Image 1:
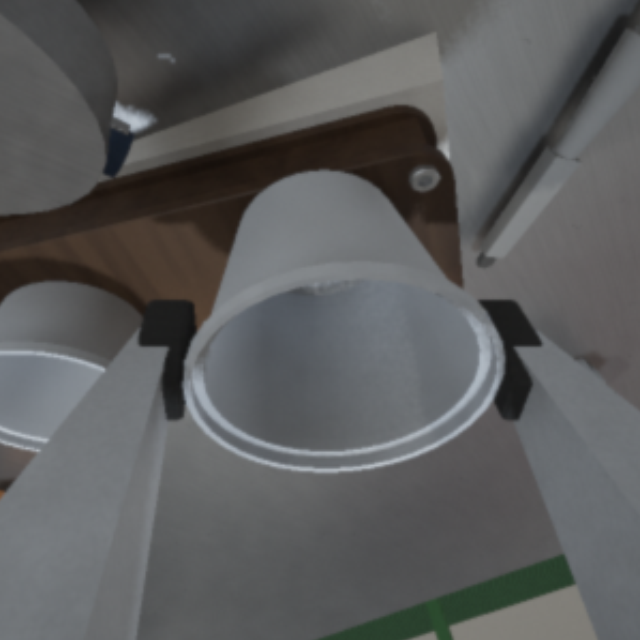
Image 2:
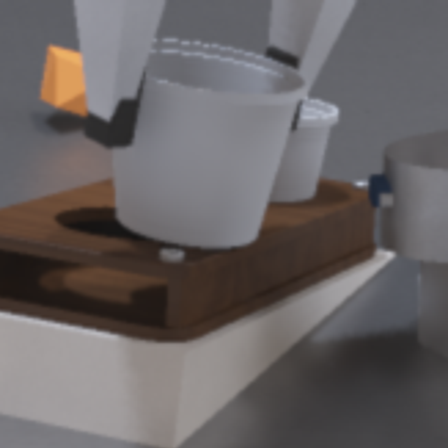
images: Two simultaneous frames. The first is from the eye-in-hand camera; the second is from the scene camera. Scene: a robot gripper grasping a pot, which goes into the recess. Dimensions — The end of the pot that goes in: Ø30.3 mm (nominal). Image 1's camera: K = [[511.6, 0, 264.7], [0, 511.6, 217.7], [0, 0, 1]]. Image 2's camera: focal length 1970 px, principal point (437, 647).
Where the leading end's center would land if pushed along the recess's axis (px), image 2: (186, 237)
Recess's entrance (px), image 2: (133, 223)
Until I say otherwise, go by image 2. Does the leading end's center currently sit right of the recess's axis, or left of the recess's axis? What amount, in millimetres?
Right, 11.7 mm
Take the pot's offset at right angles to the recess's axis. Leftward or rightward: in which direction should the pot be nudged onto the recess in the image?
Leftward
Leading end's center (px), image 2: (187, 224)
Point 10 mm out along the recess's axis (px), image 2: (134, 177)
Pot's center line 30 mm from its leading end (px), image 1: (338, 368)
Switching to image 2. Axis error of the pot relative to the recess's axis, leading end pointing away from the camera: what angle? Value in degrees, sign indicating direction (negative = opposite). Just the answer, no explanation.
5
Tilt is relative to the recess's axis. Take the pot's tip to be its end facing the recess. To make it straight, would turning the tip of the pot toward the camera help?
Yes
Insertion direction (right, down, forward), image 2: [-0.10, 0.92, 0.39]
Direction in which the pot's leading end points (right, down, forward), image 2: [-0.17, 0.87, 0.46]
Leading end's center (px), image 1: (317, 238)
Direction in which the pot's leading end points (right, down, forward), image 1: [-0.02, -0.59, 0.81]
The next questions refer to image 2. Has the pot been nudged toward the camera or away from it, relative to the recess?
Toward it
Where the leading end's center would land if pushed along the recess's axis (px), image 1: (316, 228)
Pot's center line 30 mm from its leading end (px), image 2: (203, 83)
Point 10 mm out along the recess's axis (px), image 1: (317, 319)
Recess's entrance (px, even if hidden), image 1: (313, 281)
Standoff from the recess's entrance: 2.8 mm
